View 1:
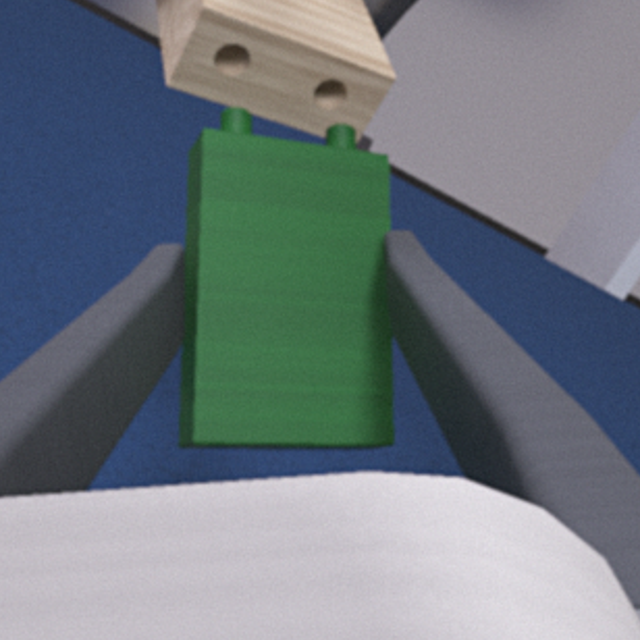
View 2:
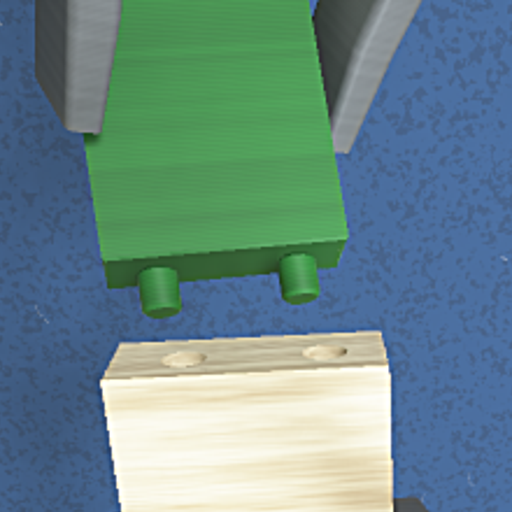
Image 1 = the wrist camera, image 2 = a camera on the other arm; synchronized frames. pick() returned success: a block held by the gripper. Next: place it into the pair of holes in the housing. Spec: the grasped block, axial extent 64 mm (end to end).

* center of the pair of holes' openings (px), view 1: (282, 77)
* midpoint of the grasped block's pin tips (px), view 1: (289, 120)
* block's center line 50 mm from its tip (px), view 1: (288, 369)
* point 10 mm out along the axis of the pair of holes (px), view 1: (290, 105)
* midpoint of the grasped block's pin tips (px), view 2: (233, 305)
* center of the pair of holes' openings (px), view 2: (254, 355)
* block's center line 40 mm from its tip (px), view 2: (194, 64)
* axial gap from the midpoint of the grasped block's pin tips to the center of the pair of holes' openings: 6.6 mm
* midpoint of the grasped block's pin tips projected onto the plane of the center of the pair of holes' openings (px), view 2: (237, 346)
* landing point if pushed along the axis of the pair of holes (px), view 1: (284, 102)
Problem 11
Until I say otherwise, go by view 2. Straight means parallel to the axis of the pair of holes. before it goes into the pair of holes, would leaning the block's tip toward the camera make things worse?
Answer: yes
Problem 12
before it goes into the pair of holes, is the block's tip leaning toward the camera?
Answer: yes
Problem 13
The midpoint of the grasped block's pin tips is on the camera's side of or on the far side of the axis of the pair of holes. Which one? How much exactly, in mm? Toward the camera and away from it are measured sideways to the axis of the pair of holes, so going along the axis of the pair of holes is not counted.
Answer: far side, 5.3 mm
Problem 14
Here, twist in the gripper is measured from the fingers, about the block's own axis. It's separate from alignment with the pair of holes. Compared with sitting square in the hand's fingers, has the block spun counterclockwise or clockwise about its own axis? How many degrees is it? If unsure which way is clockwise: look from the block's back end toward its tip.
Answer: clockwise, 22 deg
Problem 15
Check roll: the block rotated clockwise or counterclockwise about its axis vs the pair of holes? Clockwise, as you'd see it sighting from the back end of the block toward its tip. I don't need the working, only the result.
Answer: counterclockwise
